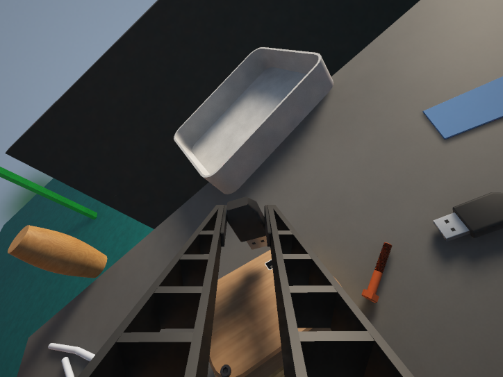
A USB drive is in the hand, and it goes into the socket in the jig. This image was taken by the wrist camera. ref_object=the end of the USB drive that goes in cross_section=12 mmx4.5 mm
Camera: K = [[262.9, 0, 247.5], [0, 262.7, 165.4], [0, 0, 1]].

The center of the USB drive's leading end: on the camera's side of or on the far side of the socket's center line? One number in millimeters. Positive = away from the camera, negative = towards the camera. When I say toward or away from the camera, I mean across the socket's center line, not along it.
4.6
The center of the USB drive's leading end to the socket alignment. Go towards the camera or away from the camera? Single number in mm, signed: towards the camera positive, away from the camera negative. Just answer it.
4.6
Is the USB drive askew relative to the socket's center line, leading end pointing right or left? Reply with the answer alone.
right
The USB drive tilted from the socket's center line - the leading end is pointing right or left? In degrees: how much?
right, 10 degrees
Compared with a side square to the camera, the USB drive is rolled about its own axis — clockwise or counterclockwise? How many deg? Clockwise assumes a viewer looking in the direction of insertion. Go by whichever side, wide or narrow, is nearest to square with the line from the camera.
clockwise, 21 degrees
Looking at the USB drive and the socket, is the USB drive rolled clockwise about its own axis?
yes
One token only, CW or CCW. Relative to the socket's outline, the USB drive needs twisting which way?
CCW
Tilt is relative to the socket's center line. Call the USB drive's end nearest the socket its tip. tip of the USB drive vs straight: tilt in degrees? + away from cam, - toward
+4°
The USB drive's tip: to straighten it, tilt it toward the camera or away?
Toward, by 4°.
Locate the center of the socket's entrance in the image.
x=276, y=261
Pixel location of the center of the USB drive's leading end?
x=261, y=244
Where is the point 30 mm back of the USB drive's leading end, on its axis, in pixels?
x=242, y=212
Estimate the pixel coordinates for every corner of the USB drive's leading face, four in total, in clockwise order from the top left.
x=251, y=243, x=270, y=238, x=271, y=245, x=251, y=250
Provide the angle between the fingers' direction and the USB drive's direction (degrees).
76 degrees
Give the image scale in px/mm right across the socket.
1.7
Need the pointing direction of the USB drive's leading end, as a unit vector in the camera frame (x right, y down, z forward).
[0.35, 0.73, 0.59]
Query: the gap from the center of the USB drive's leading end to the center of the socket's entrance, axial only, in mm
12.4 mm
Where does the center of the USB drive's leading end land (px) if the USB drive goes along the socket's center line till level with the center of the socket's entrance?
x=264, y=257
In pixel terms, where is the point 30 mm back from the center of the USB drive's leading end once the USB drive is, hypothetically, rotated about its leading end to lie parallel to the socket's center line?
x=252, y=207
